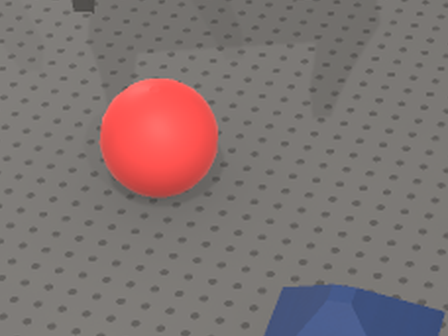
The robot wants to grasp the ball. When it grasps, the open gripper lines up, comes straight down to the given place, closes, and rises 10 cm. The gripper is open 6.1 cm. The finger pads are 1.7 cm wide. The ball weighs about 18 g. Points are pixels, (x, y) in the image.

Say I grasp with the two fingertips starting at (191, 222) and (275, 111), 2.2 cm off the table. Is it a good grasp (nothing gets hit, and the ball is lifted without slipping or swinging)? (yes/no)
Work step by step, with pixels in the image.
Way in: clear.
Between the pads: nothing. They close 0.4 cm to the side of it.
Answer: no
